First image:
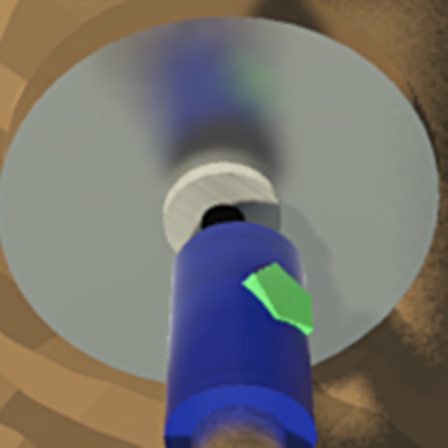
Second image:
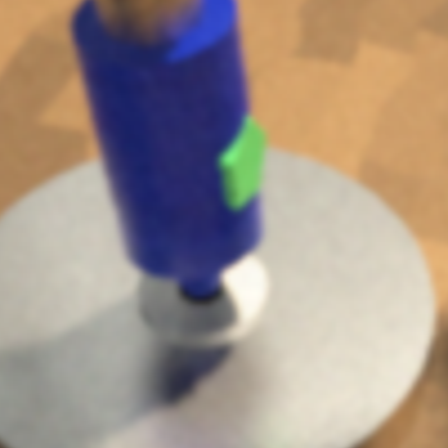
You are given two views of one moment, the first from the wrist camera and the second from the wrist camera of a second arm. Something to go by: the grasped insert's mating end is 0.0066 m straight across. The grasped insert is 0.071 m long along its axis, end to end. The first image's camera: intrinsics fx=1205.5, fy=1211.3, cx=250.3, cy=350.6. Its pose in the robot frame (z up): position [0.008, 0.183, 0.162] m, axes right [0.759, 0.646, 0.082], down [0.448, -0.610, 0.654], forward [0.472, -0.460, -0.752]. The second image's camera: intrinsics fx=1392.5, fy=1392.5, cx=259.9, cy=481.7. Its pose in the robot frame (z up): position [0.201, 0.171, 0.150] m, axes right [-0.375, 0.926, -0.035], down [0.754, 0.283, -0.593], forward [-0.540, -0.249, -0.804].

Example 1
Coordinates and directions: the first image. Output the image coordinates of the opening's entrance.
(222, 222)
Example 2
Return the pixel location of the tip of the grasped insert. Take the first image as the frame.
(238, 235)
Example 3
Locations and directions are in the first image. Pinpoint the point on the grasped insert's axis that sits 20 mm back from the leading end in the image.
(238, 327)
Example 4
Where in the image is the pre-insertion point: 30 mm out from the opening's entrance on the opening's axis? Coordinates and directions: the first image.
(237, 355)
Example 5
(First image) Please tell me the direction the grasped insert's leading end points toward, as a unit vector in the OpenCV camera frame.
[-0.01, -0.69, 0.72]
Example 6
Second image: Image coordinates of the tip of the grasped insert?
(201, 282)
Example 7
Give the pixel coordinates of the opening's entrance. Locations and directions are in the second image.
(201, 286)
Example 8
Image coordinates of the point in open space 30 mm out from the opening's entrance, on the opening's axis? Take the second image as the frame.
(184, 108)
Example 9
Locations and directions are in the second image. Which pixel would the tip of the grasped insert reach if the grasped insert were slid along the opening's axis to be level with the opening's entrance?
(203, 297)
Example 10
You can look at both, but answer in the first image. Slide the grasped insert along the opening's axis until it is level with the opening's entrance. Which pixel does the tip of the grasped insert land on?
(236, 224)
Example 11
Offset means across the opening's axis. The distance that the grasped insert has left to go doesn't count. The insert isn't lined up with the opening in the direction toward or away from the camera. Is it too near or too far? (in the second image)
Too near
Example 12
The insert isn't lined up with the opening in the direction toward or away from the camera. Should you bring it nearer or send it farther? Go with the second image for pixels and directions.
Farther
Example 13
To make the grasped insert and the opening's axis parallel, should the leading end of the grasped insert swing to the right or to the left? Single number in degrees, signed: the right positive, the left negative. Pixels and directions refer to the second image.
-4
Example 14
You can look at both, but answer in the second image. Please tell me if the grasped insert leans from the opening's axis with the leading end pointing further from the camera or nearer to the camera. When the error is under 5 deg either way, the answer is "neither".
neither
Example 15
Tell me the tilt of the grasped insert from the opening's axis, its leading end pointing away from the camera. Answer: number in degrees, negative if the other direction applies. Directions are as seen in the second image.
-3
